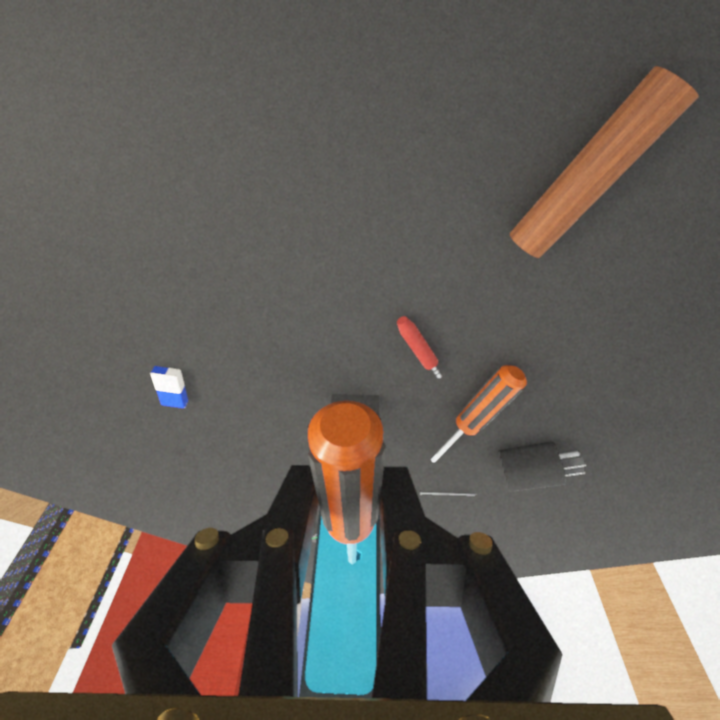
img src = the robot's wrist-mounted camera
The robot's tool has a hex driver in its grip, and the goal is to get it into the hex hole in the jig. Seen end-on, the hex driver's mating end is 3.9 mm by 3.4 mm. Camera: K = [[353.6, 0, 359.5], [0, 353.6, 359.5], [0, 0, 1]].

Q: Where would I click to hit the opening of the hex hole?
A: (356, 555)

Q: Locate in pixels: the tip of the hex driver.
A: (352, 559)

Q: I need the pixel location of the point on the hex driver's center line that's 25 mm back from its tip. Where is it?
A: (351, 543)

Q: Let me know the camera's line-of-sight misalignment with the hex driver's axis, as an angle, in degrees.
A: 13

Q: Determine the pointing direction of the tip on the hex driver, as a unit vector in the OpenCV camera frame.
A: [0.00, 0.68, 0.74]

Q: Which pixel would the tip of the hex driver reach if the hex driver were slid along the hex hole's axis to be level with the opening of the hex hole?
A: (352, 564)

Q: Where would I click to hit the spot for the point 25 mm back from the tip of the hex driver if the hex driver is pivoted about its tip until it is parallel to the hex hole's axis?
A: (351, 542)

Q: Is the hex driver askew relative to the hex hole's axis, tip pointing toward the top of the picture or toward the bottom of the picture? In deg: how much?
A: 1° up

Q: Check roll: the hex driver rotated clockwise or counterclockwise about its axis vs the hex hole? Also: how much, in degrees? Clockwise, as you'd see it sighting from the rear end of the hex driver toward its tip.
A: Unclear from this view: somewhere between 11° clockwise and 19° counterclockwise. A closer look or another angle would help.

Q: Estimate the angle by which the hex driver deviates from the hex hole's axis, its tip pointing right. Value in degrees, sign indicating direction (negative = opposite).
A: 0

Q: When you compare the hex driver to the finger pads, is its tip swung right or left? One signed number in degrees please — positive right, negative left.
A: 0

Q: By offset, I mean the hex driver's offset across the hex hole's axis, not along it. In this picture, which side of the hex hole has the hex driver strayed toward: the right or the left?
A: It has strayed toward the left.

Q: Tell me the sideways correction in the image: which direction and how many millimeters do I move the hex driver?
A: Right, 1.9 mm

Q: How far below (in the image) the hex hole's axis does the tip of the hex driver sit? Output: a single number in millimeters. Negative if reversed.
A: 3.8
